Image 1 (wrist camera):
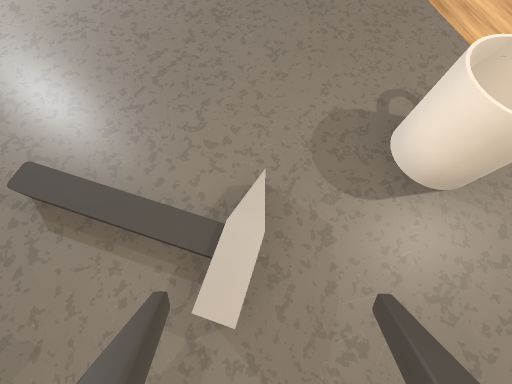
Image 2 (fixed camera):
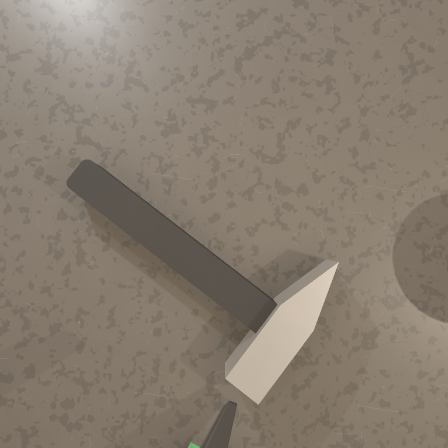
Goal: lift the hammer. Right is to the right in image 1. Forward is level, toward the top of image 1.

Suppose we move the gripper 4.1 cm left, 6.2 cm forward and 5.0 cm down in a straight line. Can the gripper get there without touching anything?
Yes
